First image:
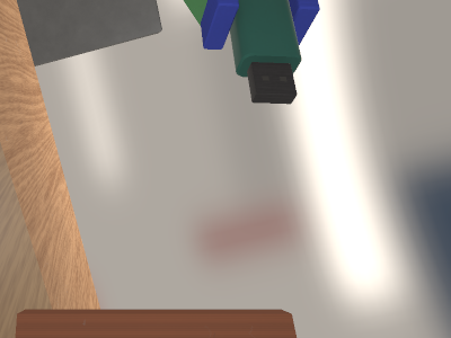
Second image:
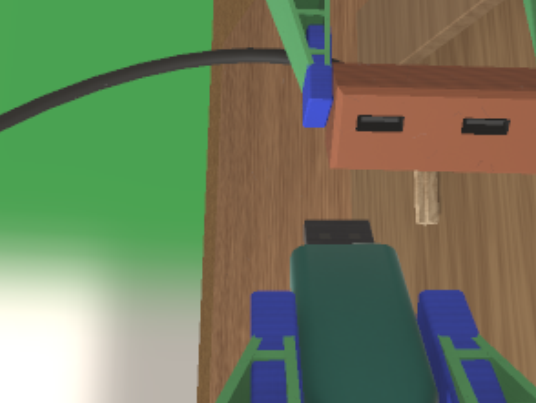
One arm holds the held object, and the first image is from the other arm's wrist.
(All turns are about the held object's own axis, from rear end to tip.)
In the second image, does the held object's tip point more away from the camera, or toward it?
away
